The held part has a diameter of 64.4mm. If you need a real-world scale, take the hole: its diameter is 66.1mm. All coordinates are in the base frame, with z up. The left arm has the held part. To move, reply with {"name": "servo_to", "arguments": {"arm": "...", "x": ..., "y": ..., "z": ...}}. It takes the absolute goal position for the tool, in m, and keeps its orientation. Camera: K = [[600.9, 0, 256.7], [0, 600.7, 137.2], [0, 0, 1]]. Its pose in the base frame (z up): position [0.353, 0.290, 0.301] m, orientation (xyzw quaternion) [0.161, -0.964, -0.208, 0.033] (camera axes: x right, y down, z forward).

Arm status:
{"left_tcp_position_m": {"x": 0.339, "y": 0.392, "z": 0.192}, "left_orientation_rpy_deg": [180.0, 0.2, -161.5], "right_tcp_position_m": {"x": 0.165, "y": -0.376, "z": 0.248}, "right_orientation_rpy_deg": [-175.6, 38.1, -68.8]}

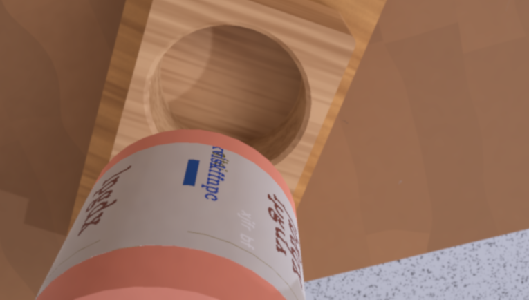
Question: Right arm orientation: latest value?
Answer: [-175.6, 38.1, -68.8]
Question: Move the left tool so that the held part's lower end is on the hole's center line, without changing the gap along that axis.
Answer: {"name": "servo_to", "arguments": {"arm": "left", "x": 0.336, "y": 0.379, "z": 0.192}}
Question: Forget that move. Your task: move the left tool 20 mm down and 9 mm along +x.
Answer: {"name": "servo_to", "arguments": {"arm": "left", "x": 0.348, "y": 0.392, "z": 0.172}}
